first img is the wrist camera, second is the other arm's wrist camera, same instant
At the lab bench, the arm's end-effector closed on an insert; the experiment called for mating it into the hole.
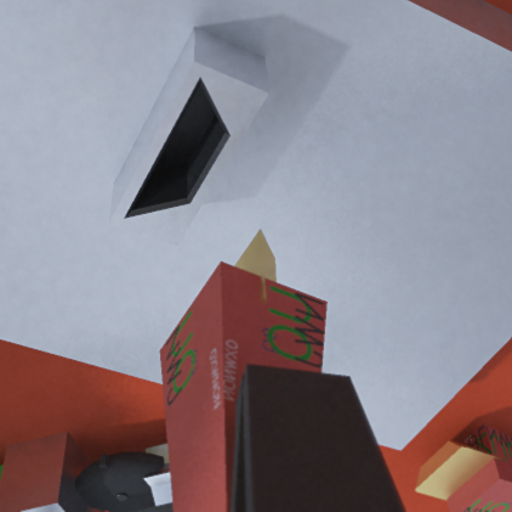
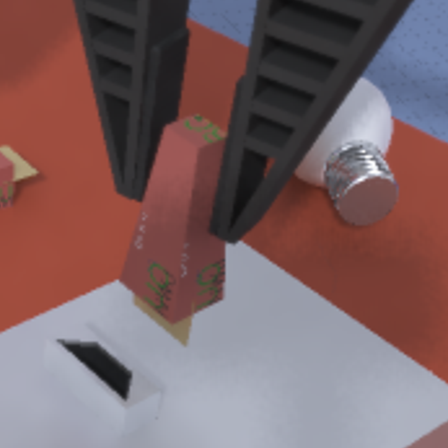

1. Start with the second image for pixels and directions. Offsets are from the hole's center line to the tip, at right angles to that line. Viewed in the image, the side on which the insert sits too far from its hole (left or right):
Right

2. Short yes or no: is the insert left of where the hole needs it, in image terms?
No

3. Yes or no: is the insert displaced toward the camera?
No

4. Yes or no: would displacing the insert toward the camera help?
Yes

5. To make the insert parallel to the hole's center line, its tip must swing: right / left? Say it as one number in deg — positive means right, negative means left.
-1

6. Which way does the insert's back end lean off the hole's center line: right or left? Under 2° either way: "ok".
ok

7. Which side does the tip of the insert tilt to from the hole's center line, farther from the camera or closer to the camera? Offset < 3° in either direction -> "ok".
ok

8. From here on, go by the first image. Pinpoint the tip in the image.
(241, 277)

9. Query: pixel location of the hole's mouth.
(185, 161)

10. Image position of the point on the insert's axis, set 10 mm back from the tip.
(241, 349)

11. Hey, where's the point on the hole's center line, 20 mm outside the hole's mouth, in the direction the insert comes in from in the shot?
(181, 296)

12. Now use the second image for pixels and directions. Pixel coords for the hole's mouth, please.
(102, 363)

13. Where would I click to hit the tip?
(165, 322)

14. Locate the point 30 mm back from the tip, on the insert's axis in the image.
(191, 169)

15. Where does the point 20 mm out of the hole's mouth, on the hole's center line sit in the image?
(114, 271)

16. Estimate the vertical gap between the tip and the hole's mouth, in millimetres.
8.9 mm

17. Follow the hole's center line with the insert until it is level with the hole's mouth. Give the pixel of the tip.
(158, 360)

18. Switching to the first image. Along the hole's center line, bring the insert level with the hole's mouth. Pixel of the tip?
(239, 222)

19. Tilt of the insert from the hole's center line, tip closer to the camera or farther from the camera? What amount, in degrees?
Farther, 1°

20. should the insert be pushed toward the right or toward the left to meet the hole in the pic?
toward the left
